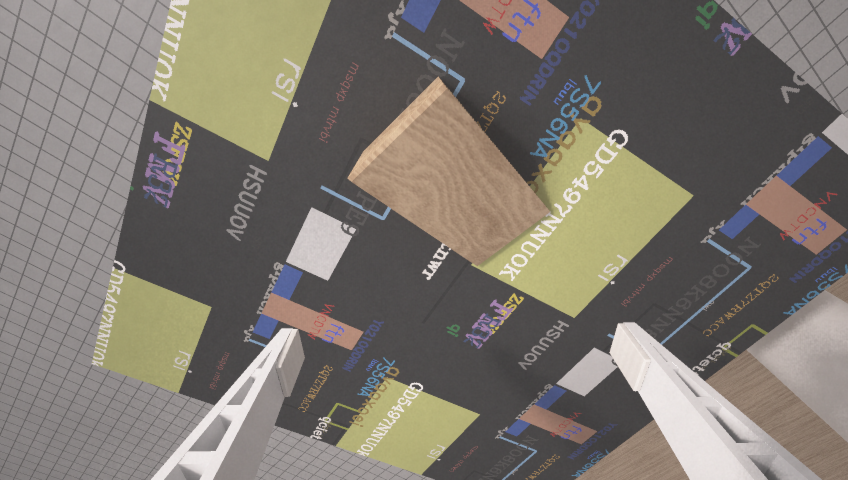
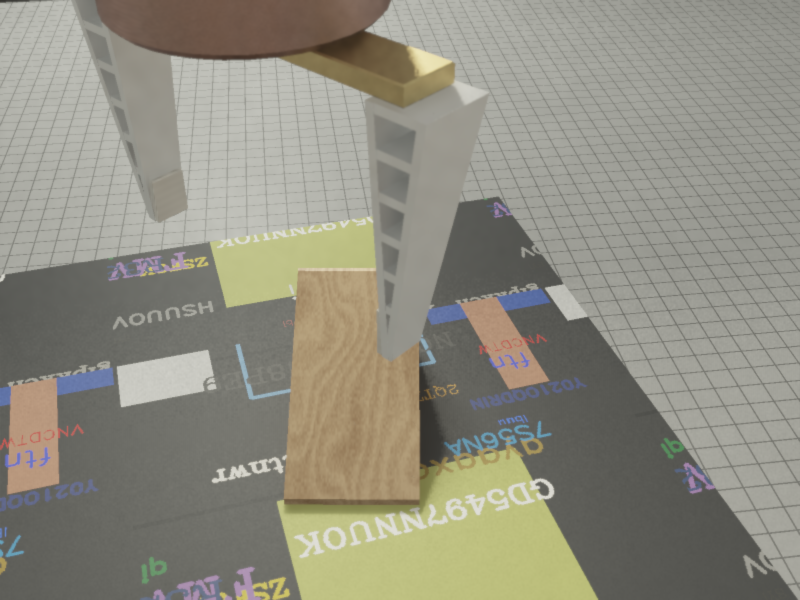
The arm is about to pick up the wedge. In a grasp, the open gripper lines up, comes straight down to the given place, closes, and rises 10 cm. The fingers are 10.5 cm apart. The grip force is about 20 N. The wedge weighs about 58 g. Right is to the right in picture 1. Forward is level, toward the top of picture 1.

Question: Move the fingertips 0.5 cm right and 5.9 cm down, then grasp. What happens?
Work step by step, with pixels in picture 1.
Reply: Open fingertips: [347, 255] and [565, 251]
Their height above the table: 2.3 cm
Way in: clear.
Between the pads: nothing. They close 0.4 cm short of it.
Answer: The fingers miss it, and close on air.

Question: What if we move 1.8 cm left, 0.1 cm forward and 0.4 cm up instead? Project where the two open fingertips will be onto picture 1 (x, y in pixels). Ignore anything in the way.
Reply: [242, 348] and [564, 342]

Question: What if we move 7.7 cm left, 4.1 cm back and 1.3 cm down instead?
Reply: [143, 395] and [392, 391]
